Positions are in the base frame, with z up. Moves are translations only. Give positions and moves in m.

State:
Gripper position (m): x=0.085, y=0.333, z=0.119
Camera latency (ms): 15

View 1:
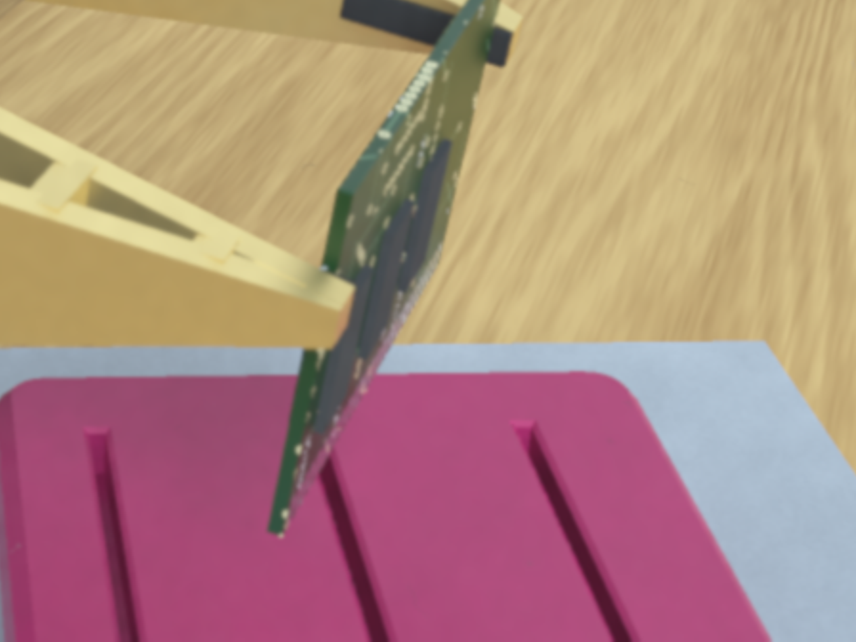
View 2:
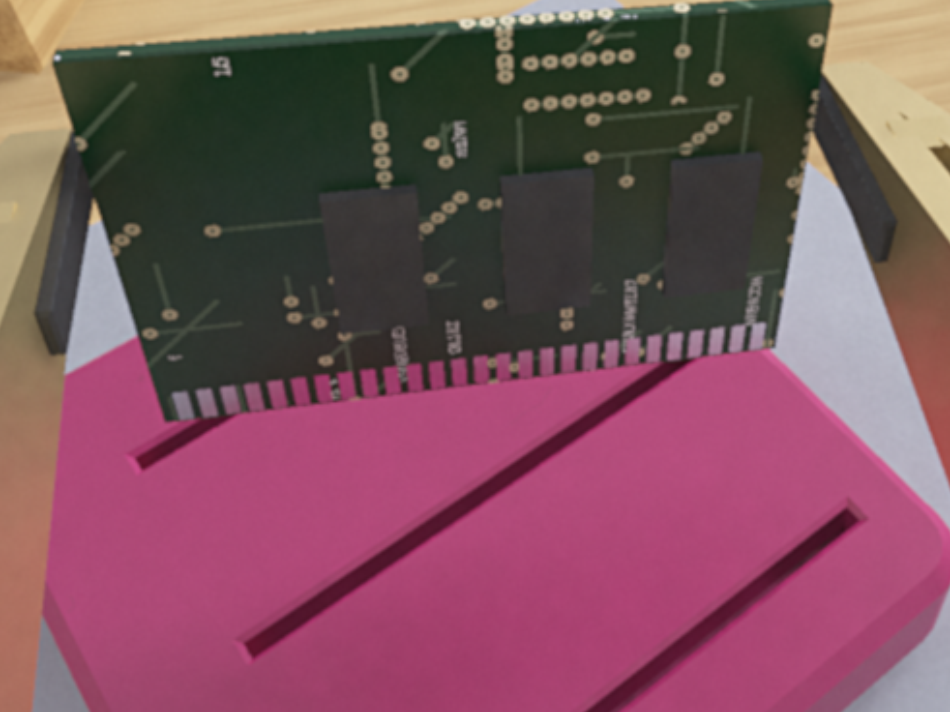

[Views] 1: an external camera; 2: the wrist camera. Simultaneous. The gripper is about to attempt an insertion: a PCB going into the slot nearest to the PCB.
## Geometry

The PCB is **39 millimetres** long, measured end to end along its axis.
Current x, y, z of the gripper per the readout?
x=0.085, y=0.333, z=0.119
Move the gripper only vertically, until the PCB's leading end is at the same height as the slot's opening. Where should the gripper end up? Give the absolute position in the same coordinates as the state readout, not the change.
x=0.085, y=0.333, z=0.097
